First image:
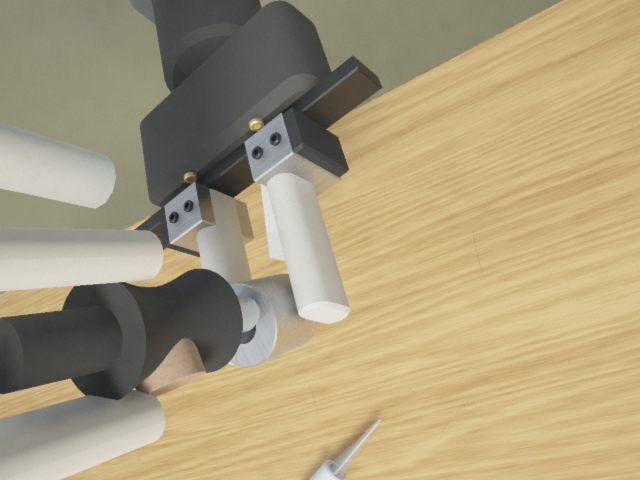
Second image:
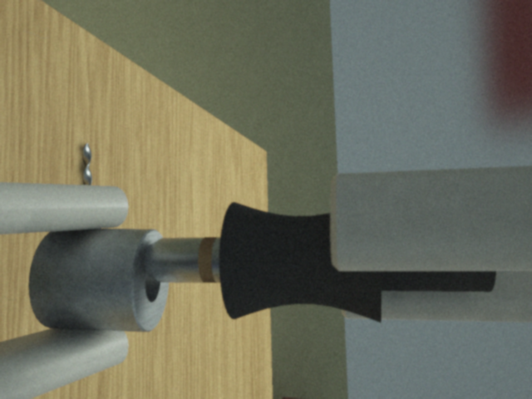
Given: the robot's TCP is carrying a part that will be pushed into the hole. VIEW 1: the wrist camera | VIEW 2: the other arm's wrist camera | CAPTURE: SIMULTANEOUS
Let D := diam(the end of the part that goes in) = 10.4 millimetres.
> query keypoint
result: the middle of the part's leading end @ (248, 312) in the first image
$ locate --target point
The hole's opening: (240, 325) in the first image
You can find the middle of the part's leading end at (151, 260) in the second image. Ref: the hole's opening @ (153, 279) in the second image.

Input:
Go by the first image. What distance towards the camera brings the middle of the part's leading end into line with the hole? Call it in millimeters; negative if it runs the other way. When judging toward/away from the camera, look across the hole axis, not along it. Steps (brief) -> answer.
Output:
The first image: tip at (248, 312), hole at (240, 325)
The second image: tip at (151, 260), hole at (153, 279)
Let g be the gap along the axis, d the offset away from the first image's camera, and s the offset downward in the first image
s ≈ -3.0 mm
In the first image it looks -3.3 mm out along the axis: 0.62 g + 0.78 d + 0.01 s = -3.3
In the second image it looks -0.6 mm out along the axis: 0.94 g - 0.01 d + 0.35 s = -0.6
Solving: g = 0.4 mm, d = -4.5 mm
=> -4.5

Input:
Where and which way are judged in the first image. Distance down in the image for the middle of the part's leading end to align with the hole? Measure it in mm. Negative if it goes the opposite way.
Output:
3.0

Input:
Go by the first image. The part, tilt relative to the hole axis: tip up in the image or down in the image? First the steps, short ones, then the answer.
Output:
Tip at (248, 312)
50 mm back along its center line: (105, 337)
If it were straight, that would be at (106, 354)
The difference has a component of 16.5 px up in the image
At about 4.86 px/mm, that's 16.5 / 4.86 = 3.4 mm
Its tail end leans asin(3.4 / 50) = 4° that way, so its tip points down in the image
=> Down
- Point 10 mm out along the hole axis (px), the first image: (218, 332)
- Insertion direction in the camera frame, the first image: [0.50, -0.07, 0.86]
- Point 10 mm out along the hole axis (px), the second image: (194, 280)
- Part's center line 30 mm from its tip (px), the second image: (278, 259)
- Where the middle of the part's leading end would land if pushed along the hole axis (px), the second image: (150, 260)
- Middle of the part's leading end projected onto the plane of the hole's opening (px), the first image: (249, 311)
